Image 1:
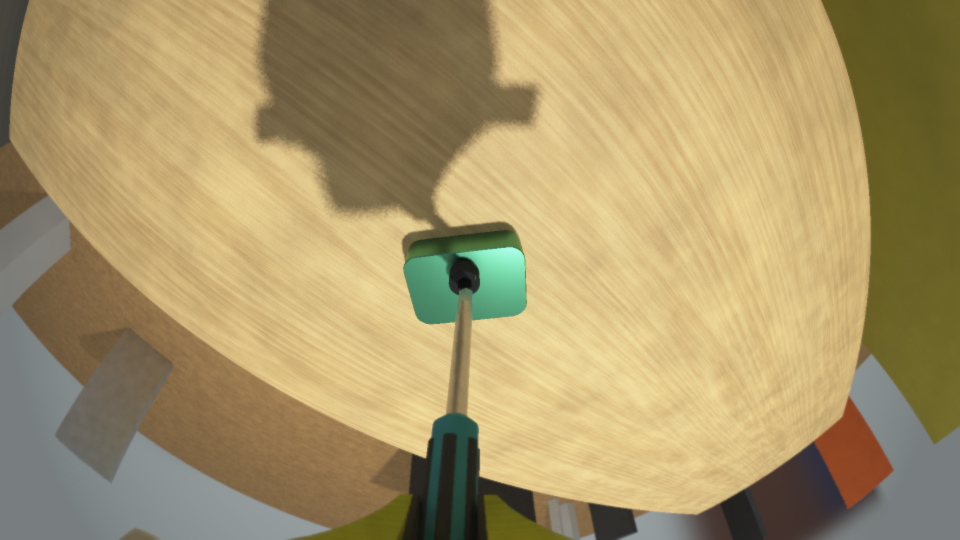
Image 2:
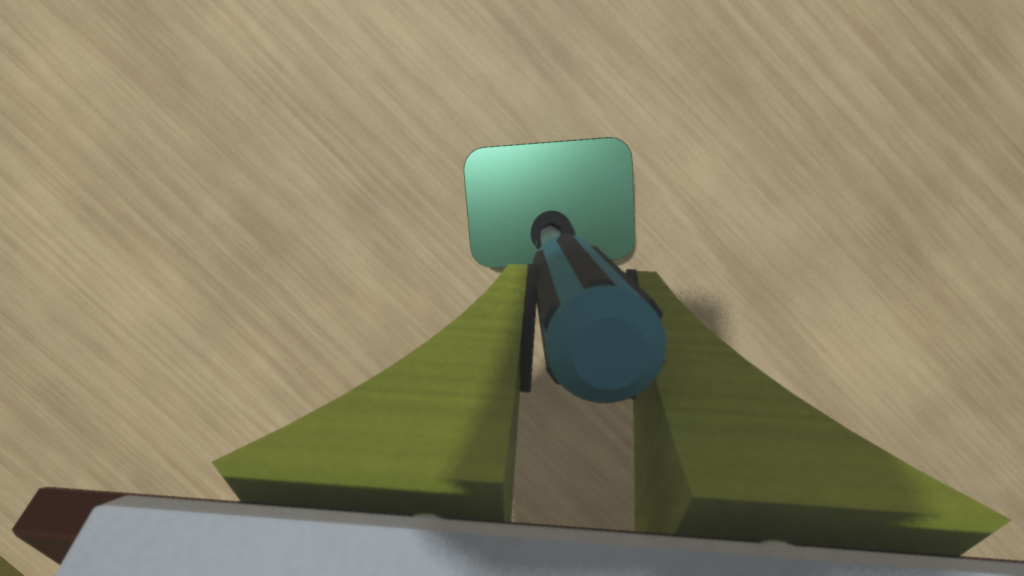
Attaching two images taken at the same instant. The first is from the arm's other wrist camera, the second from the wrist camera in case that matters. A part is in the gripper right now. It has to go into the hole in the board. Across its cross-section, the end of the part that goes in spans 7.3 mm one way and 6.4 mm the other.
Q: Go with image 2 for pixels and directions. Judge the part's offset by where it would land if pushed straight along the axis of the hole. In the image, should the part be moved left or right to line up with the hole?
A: Right

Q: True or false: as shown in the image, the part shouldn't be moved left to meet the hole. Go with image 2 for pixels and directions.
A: True

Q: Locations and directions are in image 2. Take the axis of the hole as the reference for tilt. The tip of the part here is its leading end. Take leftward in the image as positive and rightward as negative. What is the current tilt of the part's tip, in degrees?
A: 3.0°

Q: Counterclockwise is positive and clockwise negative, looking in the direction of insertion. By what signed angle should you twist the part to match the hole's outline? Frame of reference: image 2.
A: +6.7°

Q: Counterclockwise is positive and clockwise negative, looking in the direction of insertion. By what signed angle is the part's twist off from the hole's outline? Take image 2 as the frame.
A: -6.7°
